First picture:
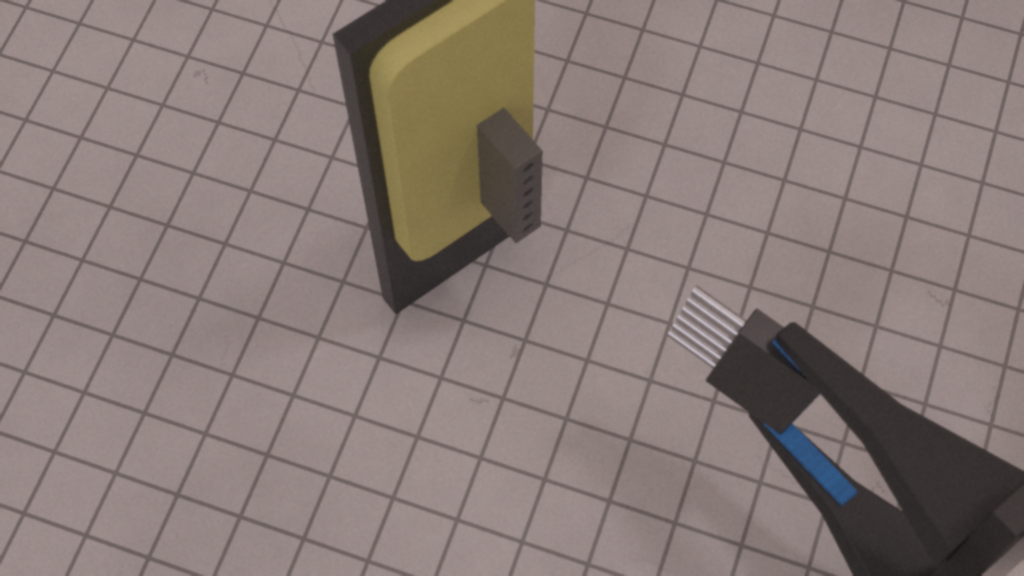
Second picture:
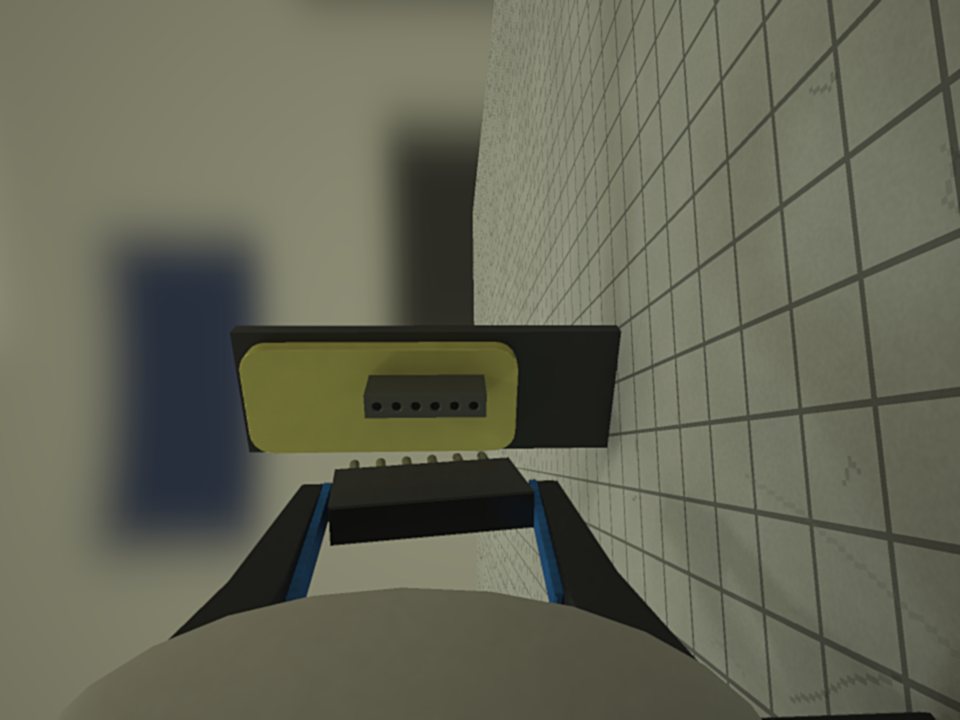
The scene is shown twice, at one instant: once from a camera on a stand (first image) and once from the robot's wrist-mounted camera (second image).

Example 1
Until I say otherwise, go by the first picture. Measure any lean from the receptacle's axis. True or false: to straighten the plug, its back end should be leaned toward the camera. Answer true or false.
true
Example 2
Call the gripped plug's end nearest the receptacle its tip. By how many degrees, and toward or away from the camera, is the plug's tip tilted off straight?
12.4 degrees, toward the camera.
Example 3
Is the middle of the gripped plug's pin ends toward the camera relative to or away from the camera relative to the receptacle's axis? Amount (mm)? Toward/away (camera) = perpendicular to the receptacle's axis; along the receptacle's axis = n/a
2.8 mm away
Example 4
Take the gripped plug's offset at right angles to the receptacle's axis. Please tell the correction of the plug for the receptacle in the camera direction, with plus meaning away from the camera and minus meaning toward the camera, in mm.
-2.8 mm
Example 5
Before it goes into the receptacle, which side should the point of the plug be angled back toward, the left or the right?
It should be angled back toward the right.
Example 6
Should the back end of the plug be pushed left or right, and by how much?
Left, 13.0°
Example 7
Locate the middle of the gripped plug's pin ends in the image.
[681, 311]
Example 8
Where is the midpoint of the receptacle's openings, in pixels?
[528, 199]
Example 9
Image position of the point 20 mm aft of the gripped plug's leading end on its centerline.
[765, 371]
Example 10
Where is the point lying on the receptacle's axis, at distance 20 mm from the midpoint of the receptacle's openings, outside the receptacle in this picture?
[590, 270]
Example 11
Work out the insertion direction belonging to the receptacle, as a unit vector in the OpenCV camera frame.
[-0.61, -0.72, 0.34]
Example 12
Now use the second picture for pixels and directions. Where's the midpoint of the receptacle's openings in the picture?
[425, 406]
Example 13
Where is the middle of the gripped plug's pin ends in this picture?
[419, 460]
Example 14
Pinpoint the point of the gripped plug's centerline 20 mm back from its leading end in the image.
[428, 495]
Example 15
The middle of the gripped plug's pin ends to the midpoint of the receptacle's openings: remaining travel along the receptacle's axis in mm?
37.6 mm
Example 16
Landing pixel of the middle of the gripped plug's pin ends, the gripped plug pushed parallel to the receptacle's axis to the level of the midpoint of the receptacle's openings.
[425, 377]
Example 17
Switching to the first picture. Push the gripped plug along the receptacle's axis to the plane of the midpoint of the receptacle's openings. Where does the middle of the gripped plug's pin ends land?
[561, 177]
